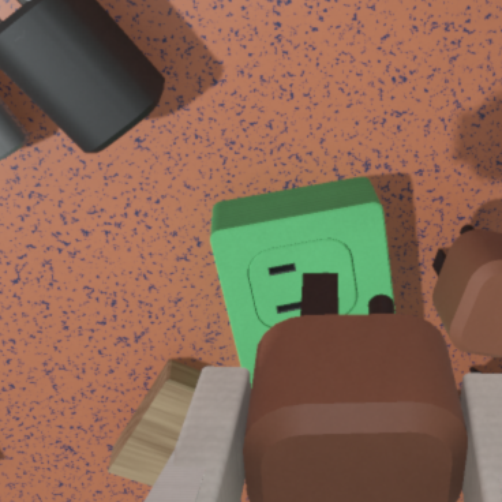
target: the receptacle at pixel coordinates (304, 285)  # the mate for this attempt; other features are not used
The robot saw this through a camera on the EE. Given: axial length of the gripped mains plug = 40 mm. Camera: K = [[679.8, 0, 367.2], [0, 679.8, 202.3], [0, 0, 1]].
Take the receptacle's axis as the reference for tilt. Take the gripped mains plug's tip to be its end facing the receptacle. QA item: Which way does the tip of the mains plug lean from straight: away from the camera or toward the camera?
The tip leans 3° toward the camera.
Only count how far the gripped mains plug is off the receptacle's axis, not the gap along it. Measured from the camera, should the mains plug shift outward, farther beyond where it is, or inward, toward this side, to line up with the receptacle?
Outward
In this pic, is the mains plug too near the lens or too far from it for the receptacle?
Too near
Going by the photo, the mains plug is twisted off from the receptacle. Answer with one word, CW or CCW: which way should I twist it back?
CCW
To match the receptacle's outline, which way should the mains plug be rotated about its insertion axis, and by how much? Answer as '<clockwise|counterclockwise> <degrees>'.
counterclockwise 7
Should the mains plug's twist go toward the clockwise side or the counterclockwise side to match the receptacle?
counterclockwise
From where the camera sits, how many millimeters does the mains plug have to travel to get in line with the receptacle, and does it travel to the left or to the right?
8.8 mm, to the left
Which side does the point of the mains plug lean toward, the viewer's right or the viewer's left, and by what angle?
The viewer's right, 8°
